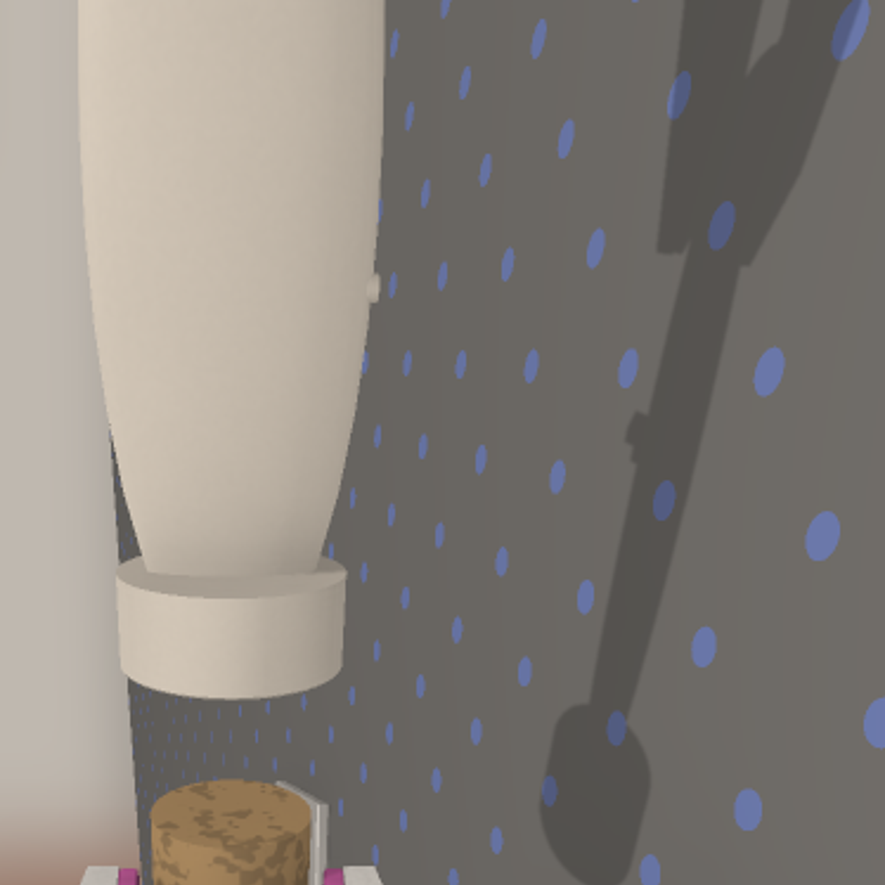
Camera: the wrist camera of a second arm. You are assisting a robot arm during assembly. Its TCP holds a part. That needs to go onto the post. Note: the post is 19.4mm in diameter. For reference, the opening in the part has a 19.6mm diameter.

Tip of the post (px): (231, 812)
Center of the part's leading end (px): (231, 664)
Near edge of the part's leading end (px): (231, 700)
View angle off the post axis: 65 degrees
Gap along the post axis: 18.3 mm
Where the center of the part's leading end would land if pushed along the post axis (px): (231, 812)
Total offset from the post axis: 0.0 mm
